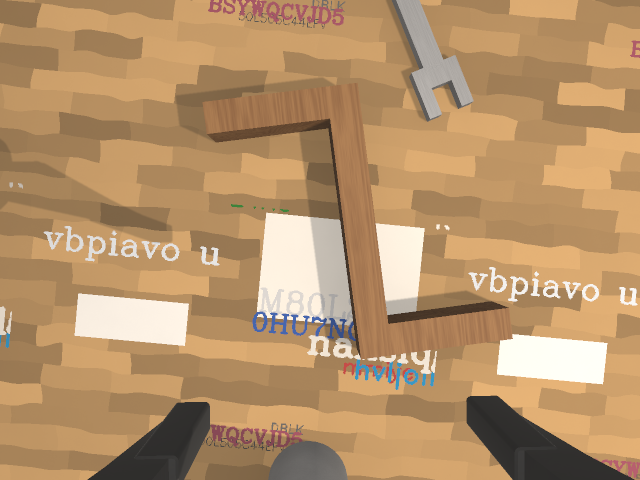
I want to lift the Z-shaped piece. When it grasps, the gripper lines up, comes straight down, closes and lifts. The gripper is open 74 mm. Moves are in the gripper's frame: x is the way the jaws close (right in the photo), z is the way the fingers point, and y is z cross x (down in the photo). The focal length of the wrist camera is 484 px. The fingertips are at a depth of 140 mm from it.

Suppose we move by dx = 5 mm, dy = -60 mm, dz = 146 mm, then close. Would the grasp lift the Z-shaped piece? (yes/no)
yes

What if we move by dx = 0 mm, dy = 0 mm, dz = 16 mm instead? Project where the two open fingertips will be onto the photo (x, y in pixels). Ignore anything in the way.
(220, 396) and (449, 392)

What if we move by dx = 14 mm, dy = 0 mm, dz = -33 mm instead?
(241, 472) and (574, 464)

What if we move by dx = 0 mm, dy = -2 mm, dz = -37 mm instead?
(174, 472) and (520, 463)

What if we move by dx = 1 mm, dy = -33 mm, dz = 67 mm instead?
(244, 279) and (418, 276)
